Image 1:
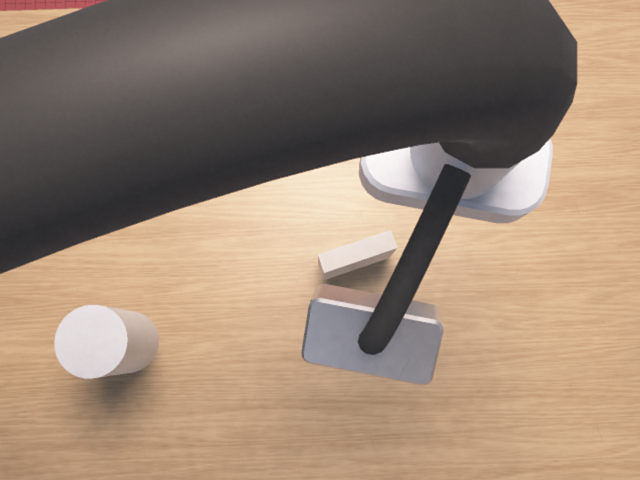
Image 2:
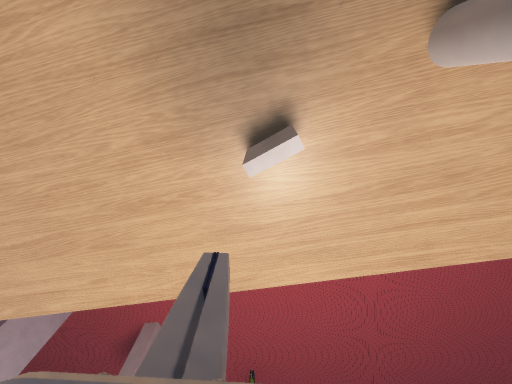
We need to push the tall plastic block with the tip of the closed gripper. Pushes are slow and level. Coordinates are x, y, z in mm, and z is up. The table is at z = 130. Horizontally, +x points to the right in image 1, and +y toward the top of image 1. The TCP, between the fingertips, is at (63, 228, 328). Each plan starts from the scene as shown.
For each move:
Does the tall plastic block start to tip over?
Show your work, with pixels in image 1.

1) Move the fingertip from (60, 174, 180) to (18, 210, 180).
Center of mass: (355, 256)
Path: (400, 290) to (353, 250)
The push is 50 mm up, and the edge of the base is 10 mm past the center of mass.
Tipping takes table friction over about 0.2, and most tables have more.
Answer: Yes.

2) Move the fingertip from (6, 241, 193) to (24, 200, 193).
Center of mass: (355, 256)
Path: (340, 215) to (360, 260)
The push is 63 mm up, and the edge of the base is 9 mm past the center of mass.
Tipping takes table friction over about 0.1, and most tables have more.
Answer: Yes.

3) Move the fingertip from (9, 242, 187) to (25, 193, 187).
Center of mass: (355, 256)
Path: (343, 215) to (362, 268)
The push is 57 mm up, and the edge of the base is 9 mm past the center of mass.
Tipping takes table friction over about 0.2, and most tables have more.
Answer: Yes.

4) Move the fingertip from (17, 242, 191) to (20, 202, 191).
Center of mass: (355, 256)
Path: (352, 214) to (356, 258)
The push is 61 mm up, and the edge of the base is 10 mm past the center of mass.
Tipping takes table friction over about 0.2, and most tables have more.
Answer: Yes.
